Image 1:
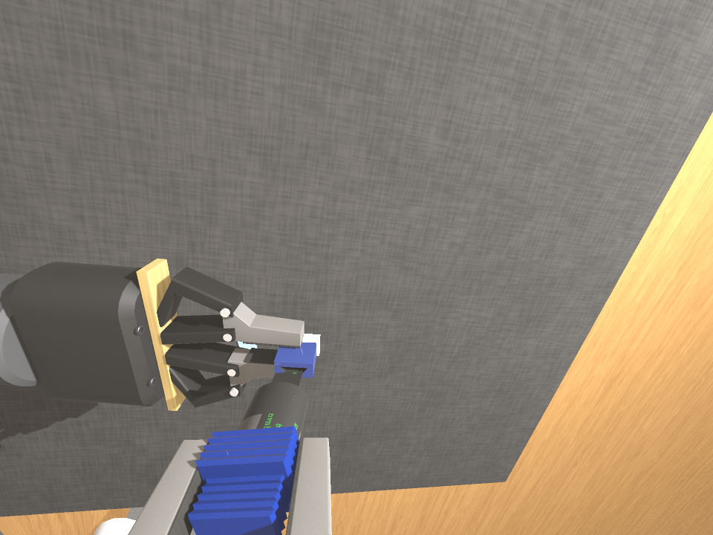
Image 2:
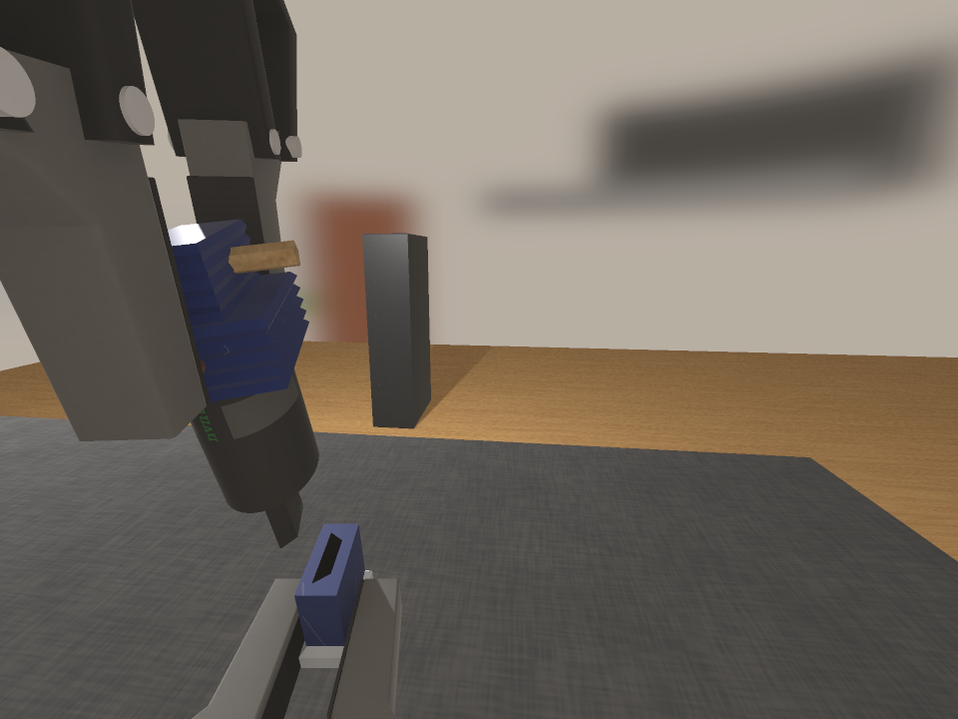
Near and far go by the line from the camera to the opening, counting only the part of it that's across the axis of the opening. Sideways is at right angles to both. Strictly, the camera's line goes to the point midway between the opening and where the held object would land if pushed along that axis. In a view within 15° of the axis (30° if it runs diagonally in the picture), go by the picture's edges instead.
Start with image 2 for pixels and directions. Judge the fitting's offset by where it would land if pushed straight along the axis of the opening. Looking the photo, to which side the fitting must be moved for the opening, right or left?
Right

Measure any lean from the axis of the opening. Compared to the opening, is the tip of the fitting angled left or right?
Right.

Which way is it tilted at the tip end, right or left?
right

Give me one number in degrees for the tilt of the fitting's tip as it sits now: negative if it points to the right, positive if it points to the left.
-5°

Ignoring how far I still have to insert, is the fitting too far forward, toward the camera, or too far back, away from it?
It's too far back.

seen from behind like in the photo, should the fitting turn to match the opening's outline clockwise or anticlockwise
clockwise
